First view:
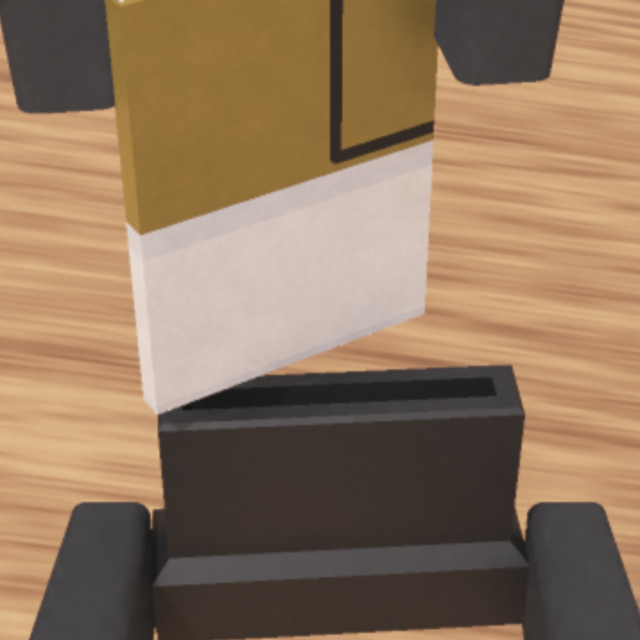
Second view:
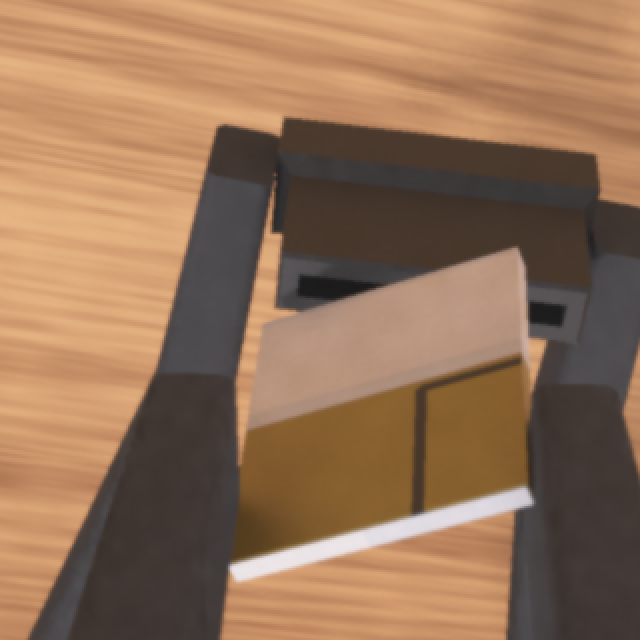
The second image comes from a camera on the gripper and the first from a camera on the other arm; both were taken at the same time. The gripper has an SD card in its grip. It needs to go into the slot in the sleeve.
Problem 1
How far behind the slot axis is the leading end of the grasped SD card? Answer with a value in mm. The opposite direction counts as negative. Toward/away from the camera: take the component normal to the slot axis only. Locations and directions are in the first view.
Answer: 1.5
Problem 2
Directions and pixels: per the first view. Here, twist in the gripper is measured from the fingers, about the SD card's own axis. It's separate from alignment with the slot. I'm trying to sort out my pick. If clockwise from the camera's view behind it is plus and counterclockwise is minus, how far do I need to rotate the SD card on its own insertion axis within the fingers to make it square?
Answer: 22°
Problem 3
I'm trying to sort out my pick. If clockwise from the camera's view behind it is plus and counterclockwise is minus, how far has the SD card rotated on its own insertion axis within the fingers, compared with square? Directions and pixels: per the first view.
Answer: -22°
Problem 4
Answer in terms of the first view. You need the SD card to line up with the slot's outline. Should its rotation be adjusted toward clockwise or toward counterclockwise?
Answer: It should be adjusted toward clockwise.
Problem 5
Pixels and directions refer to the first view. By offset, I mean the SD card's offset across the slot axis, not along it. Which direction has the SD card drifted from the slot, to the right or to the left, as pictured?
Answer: It has drifted to the left.
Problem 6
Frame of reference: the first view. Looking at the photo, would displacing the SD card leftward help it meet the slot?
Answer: No
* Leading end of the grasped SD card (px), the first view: [288, 357]
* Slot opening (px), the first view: [339, 393]
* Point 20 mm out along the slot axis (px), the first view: [342, 165]
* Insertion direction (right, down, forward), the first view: [-0.01, 0.73, 0.68]
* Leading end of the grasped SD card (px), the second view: [391, 294]
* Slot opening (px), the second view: [431, 300]
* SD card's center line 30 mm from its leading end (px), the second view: [379, 517]
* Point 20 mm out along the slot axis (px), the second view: [429, 439]
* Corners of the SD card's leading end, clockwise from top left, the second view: [262, 322], [517, 245], [524, 265], [272, 340]
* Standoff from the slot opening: 2.4 mm
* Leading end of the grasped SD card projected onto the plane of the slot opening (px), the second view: [392, 279]
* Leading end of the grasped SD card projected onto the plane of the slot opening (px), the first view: [289, 381]
